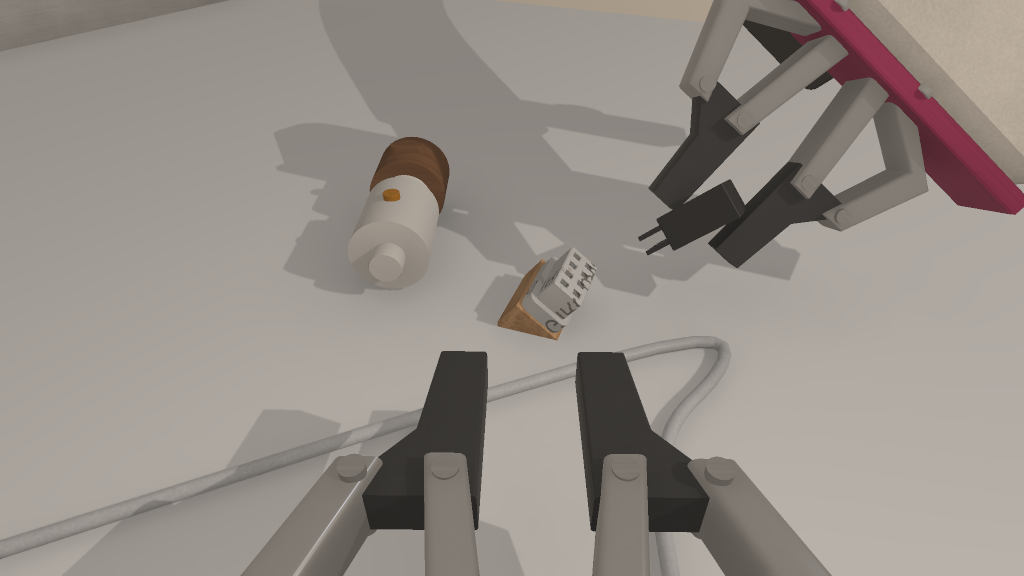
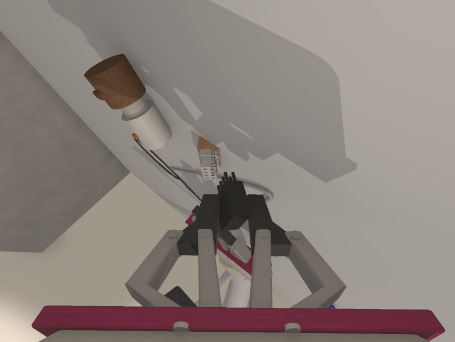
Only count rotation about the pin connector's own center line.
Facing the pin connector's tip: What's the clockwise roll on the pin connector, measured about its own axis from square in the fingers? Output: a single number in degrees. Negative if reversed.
-19.0
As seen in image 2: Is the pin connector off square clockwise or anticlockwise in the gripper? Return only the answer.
clockwise
